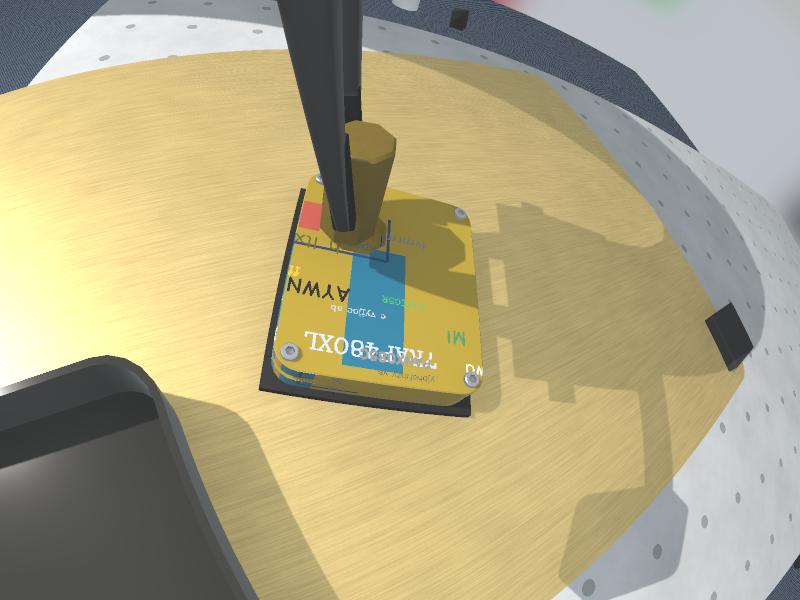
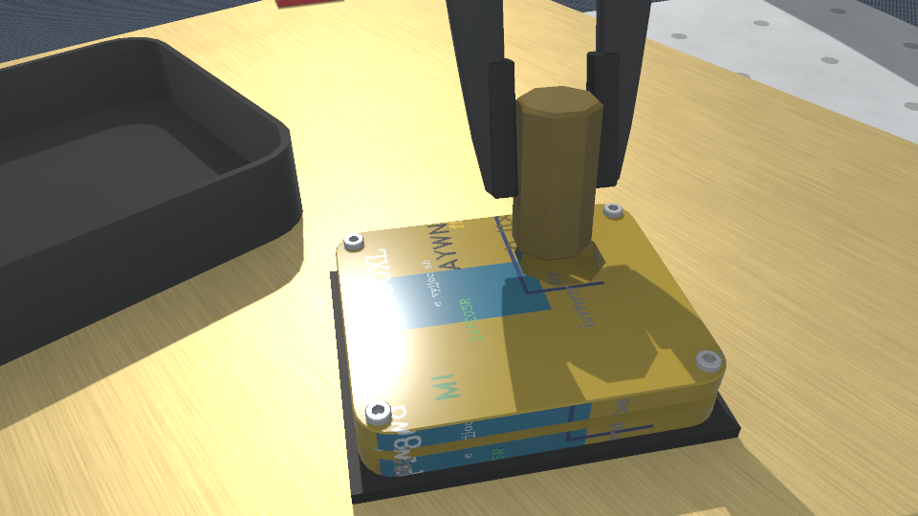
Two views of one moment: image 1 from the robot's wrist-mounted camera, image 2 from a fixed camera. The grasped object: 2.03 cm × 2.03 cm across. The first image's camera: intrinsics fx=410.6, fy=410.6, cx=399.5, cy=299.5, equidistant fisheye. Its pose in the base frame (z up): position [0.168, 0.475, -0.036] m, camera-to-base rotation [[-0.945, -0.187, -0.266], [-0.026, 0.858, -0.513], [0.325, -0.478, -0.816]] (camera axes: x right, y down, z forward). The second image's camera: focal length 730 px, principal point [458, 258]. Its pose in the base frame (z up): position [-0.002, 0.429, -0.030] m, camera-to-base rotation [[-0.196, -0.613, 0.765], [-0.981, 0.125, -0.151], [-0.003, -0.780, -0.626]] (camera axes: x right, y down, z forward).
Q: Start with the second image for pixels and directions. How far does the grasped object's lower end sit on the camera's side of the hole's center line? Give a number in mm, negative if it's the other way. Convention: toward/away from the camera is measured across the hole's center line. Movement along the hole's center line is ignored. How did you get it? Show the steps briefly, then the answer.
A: The second image: tip at [551, 242], hole at [559, 257]
The first image: tip at [347, 225], hole at [357, 228]
Let g be the gap along the axis, d the offset away from the second image's camera, and s the offset to the right in the second image
s ≈ -2.8 mm
In the second image it looks 3.9 mm out along the axis: 0.78 g + 0.62 d + 0.01 s = 3.9
In the first image it looks -3.9 mm across the axis (right is positive): -0.99 d + 0.16 s = -3.9
Solving: g = 2.3 mm, d = 3.5 mm
Final answer: -3.5
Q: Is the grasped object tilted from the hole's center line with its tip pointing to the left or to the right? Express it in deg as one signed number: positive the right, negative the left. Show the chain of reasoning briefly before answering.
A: Tip at [551, 242]
30 mm back along its center line: [556, 142]
If it were straight, that would be at [560, 148]
The difference has a component of 4.1 px to the left
At about 3.94 px/mm, that's 4.1 / 3.94 = 1.0 mm
Its top leans asin(1.0 / 30) = 2° that way, so its tip points to the right
Final answer: 2
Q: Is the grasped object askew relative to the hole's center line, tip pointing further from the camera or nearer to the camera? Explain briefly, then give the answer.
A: If it were straight, the grasped object would be seen about 53° from end-on
It's seen about 59° from end-on
Its top leans 59 - 53 = 6° further from the camera, so its tip points nearer to the camera
Final answer: nearer
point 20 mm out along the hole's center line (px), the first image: [371, 193]
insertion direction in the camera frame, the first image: [-0.32, 0.48, 0.82]
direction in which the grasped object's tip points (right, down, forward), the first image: [-0.22, 0.50, 0.84]
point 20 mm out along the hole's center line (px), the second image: [566, 197]
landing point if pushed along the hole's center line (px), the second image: [550, 248]
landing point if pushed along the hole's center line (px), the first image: [346, 228]
